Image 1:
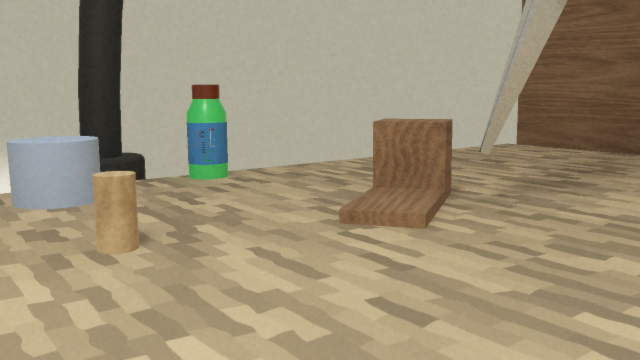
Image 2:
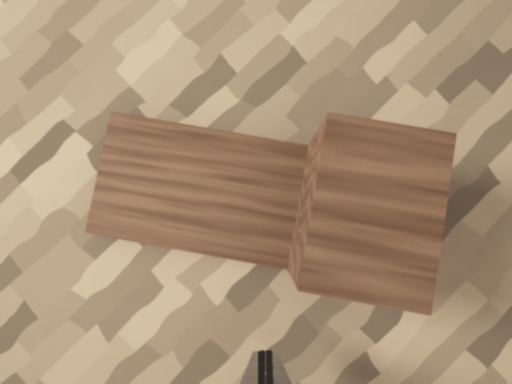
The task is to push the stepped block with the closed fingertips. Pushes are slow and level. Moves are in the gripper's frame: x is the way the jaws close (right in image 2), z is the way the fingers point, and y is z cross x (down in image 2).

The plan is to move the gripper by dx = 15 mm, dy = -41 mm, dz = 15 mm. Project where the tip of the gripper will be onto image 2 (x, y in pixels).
(302, 238)

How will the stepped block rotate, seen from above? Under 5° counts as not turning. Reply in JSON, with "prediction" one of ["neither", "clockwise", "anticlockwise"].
{"prediction": "neither"}

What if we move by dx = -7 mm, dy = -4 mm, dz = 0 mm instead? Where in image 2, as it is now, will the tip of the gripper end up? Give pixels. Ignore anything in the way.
(246, 348)

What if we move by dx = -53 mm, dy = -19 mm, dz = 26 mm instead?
(140, 280)

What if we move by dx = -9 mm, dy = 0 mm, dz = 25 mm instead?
(243, 318)
